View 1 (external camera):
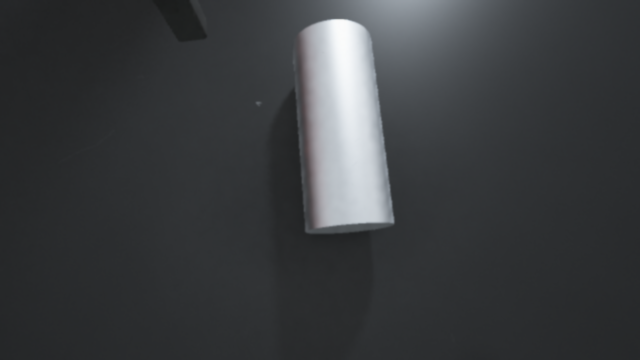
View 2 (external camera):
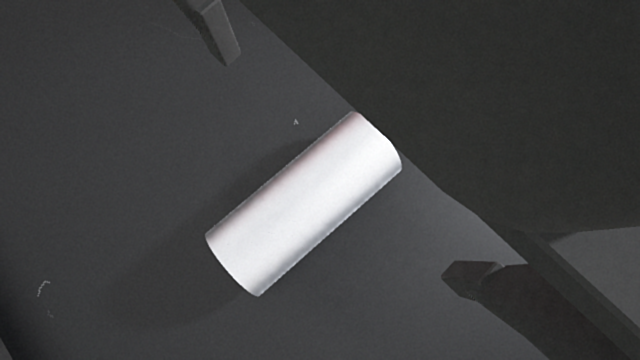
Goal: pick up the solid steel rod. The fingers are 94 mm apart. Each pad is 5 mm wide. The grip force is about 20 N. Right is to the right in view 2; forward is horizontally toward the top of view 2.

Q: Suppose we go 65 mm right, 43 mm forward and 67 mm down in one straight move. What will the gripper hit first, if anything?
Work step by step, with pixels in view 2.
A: Path of the gripper's tip: (335, 158) to (458, 108)
Height above the table: 90 mm to 24 mm
Nothing is in the way.
Answer: Nothing
